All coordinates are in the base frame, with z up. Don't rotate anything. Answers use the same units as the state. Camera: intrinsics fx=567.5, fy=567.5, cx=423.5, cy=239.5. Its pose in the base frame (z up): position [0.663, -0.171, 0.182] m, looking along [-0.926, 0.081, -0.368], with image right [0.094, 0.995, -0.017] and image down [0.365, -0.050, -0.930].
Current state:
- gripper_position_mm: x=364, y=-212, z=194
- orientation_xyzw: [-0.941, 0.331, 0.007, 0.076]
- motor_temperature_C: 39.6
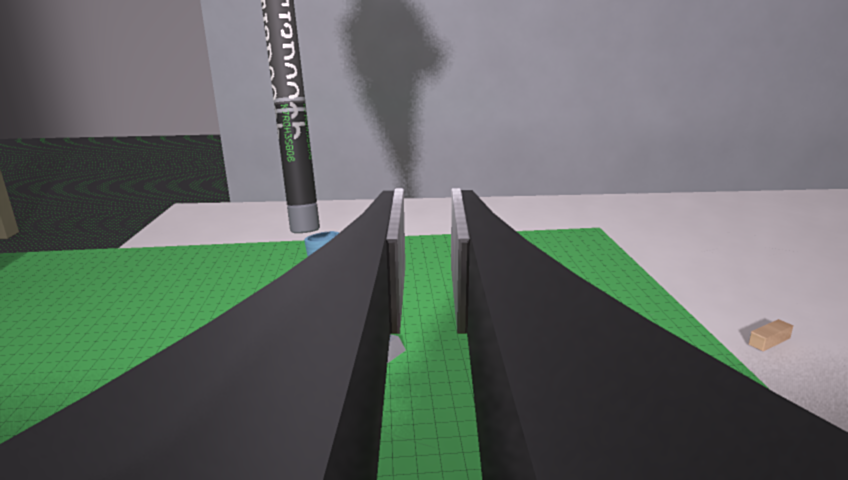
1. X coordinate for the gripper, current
364
